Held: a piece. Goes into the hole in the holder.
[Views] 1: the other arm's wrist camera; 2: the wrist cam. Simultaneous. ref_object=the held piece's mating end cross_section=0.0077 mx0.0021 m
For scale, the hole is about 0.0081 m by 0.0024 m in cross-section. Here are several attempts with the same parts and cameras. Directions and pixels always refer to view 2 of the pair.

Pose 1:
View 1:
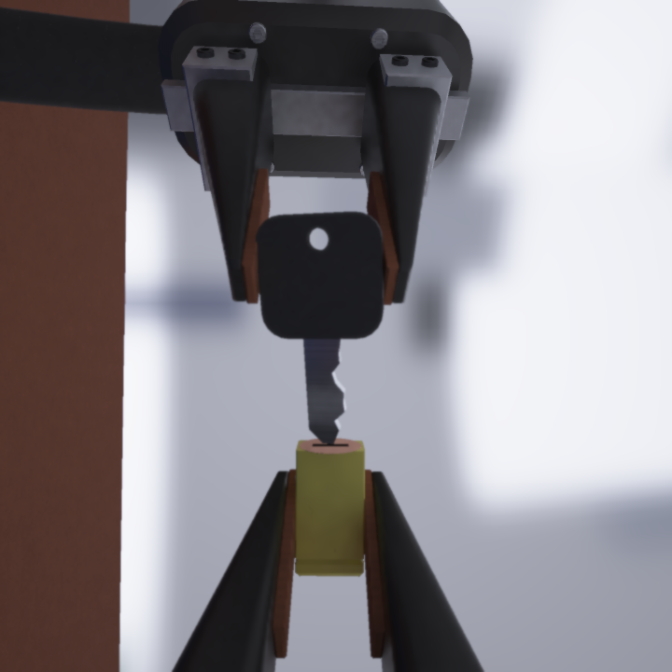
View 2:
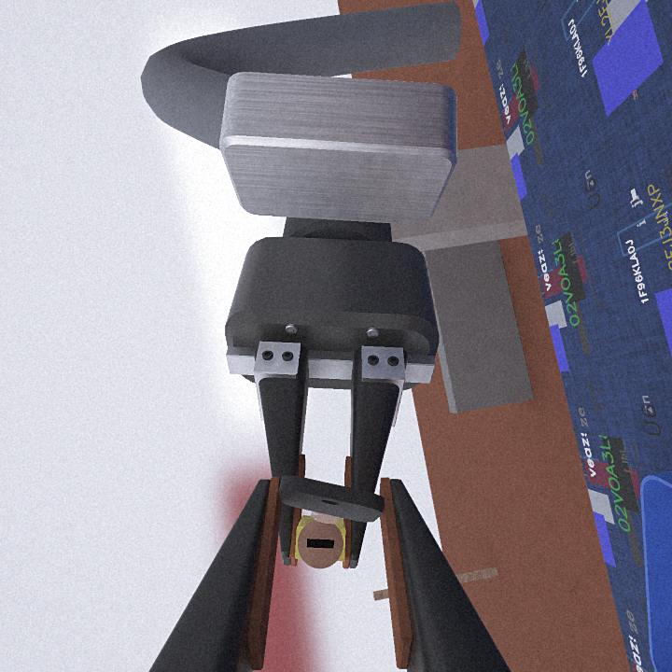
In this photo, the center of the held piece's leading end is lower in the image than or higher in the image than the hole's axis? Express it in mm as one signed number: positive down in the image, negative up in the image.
-7.2
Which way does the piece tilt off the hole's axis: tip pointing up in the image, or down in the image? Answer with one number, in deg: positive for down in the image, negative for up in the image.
13.7
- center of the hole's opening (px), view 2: (320, 543)

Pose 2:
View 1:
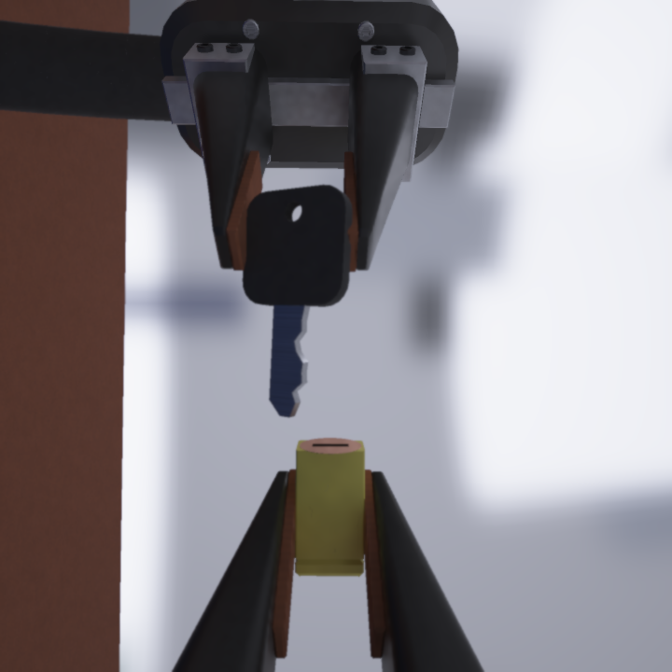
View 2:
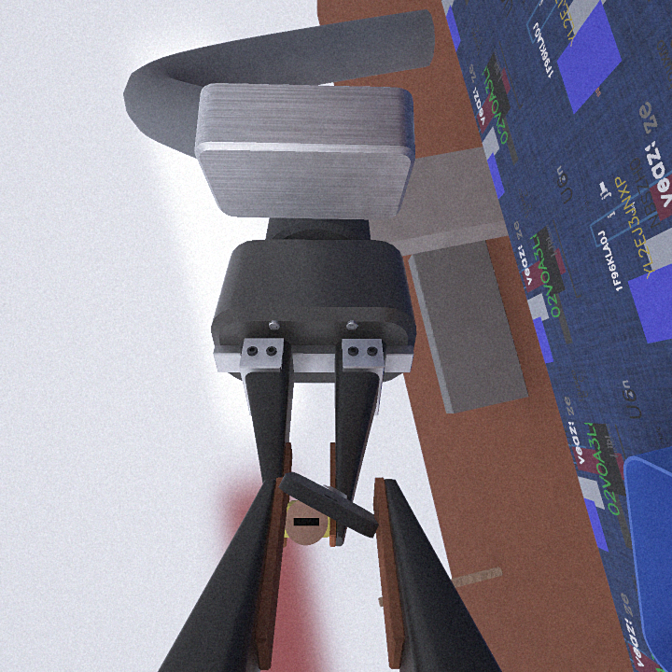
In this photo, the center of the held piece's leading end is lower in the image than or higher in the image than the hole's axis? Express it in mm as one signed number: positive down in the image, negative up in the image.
-9.4
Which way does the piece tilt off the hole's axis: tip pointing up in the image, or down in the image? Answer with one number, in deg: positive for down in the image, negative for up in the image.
-0.7
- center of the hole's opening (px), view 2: (306, 521)

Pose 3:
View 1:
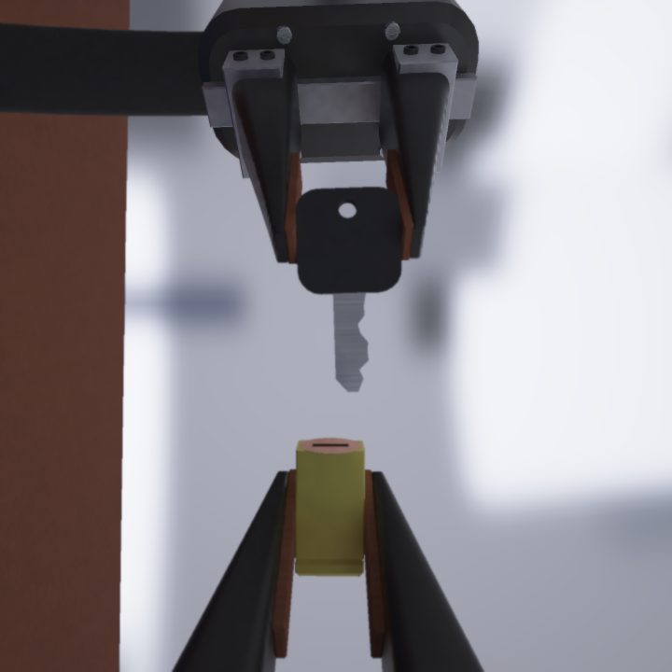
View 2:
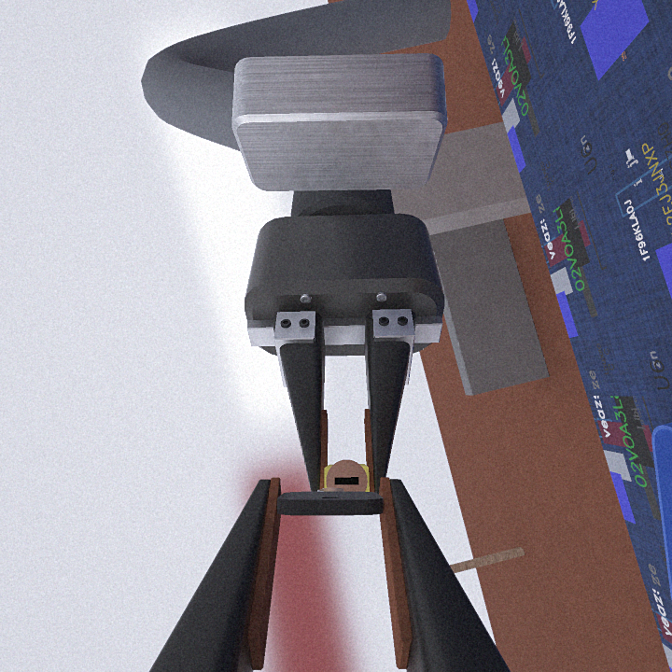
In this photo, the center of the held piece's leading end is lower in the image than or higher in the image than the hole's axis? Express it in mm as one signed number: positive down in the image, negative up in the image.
2.3
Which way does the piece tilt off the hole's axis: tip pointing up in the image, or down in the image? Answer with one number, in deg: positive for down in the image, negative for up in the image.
0.8
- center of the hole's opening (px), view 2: (346, 480)

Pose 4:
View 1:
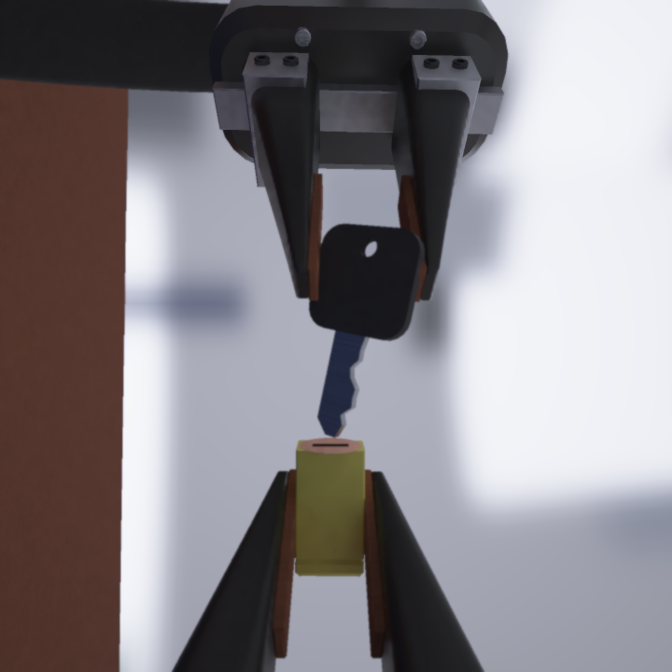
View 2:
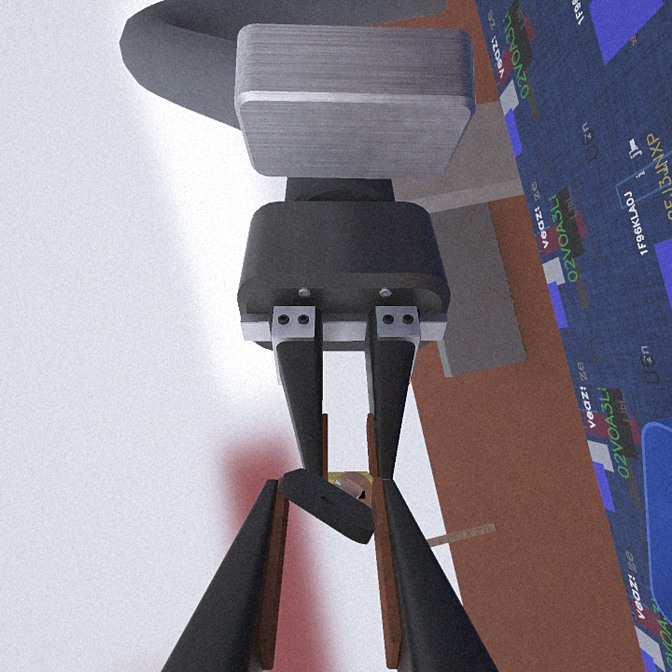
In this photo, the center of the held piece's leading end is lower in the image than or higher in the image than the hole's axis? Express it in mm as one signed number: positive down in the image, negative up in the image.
-3.4
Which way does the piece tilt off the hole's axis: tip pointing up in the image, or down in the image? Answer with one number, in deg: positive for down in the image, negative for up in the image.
0.1
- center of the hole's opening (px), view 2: (352, 494)
